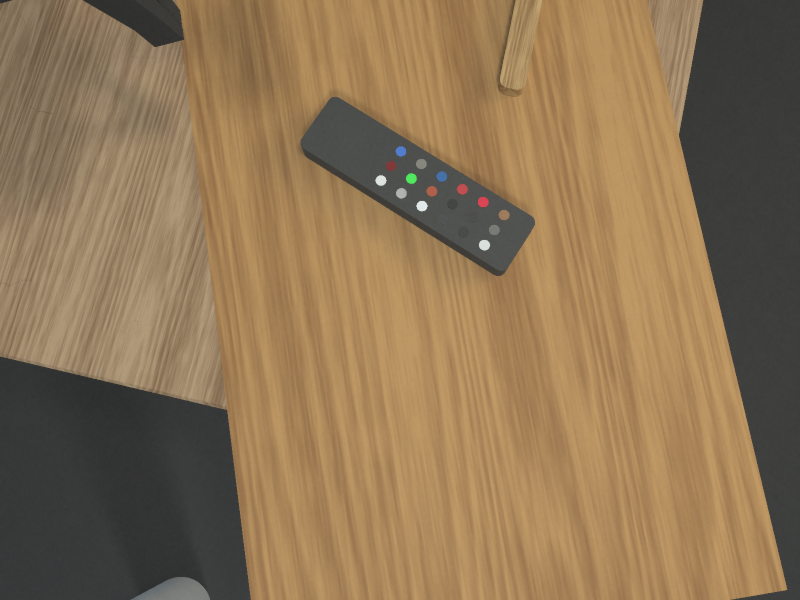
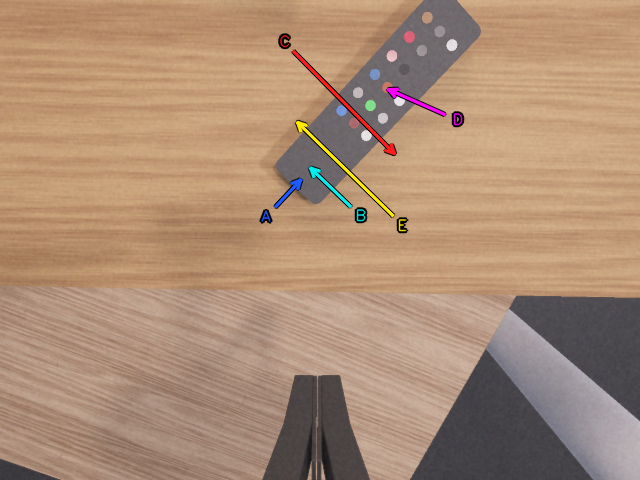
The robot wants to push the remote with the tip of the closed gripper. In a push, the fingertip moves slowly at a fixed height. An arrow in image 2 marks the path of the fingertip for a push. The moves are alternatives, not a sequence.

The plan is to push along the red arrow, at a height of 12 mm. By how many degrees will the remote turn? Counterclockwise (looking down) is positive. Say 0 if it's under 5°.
43

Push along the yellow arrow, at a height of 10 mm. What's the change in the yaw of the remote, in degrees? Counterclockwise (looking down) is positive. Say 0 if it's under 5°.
-35

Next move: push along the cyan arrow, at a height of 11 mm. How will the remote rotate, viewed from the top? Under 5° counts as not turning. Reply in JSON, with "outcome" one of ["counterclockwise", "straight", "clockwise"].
{"outcome": "clockwise"}
